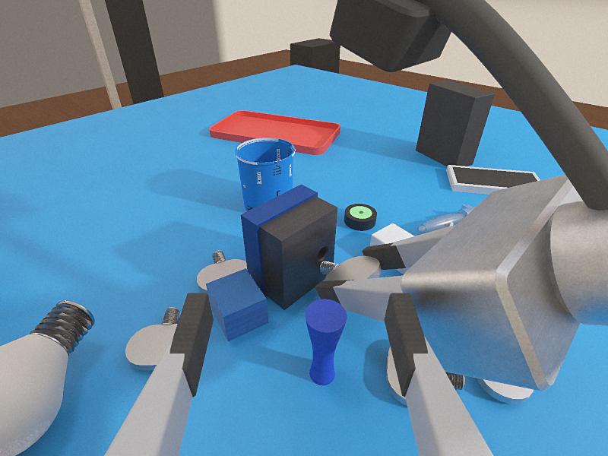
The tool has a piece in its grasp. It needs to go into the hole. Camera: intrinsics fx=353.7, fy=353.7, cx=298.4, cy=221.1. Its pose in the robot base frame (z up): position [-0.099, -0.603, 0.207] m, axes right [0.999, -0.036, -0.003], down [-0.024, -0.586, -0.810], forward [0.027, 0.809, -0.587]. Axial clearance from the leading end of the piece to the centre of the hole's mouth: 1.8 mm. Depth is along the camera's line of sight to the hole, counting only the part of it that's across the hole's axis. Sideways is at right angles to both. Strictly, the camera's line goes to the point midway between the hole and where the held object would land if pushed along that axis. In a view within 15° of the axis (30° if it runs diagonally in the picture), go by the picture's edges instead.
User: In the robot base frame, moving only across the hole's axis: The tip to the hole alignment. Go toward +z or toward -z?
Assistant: +z

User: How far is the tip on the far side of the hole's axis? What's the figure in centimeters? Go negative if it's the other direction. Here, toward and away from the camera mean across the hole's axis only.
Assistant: 0.93

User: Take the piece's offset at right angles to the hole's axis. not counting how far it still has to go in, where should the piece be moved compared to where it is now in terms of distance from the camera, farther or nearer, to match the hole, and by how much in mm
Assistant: nearer, 9.3 mm

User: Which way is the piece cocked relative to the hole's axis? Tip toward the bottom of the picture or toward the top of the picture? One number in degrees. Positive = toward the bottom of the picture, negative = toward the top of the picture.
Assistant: 14

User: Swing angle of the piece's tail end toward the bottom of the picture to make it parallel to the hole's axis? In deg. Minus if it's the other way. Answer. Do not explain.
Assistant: 14

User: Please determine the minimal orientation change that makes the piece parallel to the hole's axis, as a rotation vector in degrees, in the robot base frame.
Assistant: [15, 14, -1]

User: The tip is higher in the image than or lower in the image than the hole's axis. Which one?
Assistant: lower

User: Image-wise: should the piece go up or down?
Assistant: Up

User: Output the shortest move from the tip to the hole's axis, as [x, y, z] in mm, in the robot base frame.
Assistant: [0.0, 0.0, 12.2]

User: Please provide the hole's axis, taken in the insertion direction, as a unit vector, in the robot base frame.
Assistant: [-0.68, 0.73, 0.00]

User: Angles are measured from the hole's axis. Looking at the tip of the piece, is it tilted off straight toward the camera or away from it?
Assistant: Away

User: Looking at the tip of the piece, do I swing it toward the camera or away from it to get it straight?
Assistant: Toward
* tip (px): (323, 267)
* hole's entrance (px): (322, 254)
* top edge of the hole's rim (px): (326, 248)
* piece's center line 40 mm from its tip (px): (365, 278)
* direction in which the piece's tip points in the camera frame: [-0.66, -0.09, 0.74]
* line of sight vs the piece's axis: 47 degrees
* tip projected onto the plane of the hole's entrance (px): (322, 266)
